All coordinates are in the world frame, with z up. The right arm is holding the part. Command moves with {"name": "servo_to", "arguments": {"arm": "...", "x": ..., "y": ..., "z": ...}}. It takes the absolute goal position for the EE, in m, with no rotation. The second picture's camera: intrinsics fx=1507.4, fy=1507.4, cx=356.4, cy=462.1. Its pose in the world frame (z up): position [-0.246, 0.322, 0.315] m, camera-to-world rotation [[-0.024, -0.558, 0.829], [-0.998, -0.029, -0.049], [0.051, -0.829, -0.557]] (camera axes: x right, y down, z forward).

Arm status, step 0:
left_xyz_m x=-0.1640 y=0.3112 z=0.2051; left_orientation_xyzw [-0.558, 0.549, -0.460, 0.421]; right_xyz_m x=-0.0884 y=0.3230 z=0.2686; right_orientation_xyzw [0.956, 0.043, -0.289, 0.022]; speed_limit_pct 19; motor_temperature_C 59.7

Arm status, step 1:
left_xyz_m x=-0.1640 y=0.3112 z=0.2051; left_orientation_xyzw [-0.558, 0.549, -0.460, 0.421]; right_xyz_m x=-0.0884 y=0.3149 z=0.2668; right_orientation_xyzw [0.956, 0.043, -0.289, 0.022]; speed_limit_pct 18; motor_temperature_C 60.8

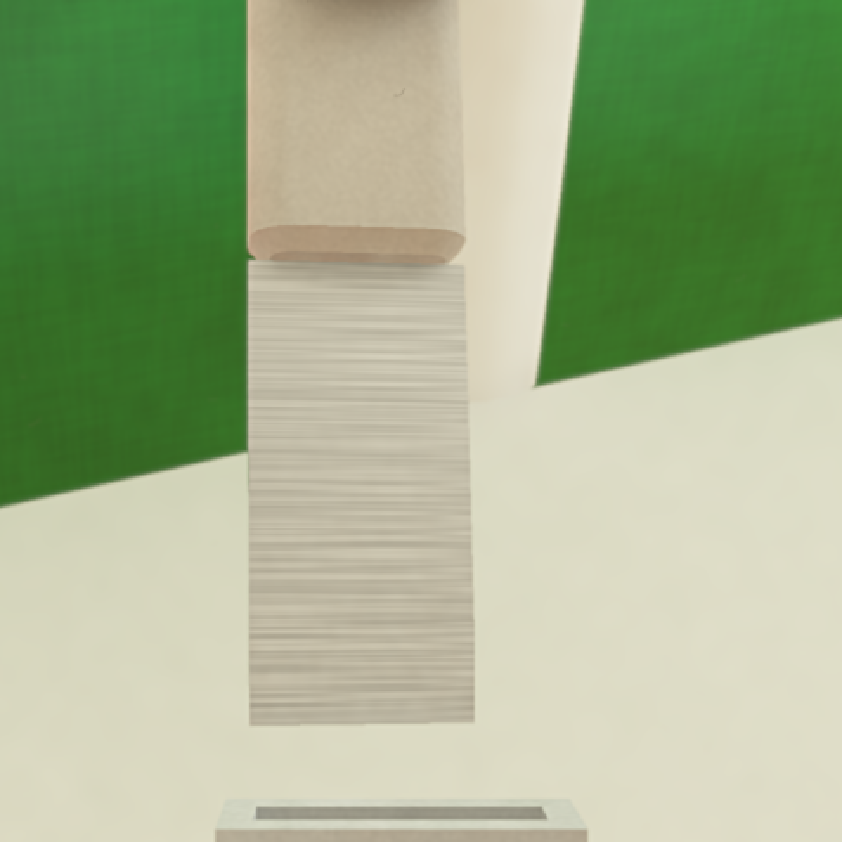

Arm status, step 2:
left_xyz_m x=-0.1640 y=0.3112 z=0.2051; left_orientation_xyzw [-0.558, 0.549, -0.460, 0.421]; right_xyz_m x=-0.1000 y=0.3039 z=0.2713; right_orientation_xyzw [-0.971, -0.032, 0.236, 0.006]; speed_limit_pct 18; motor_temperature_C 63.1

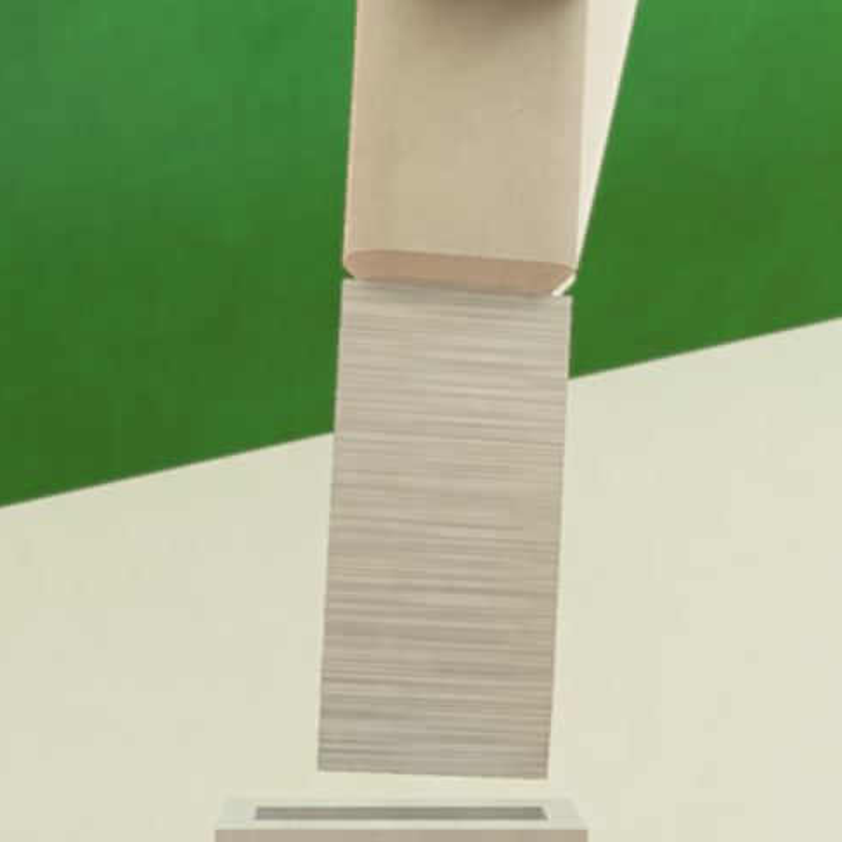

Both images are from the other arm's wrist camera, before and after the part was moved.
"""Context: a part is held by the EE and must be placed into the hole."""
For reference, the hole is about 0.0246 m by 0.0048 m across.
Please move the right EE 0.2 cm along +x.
{"name": "servo_to", "arguments": {"arm": "right", "x": -0.0980, "y": 0.3039, "z": 0.2713}}
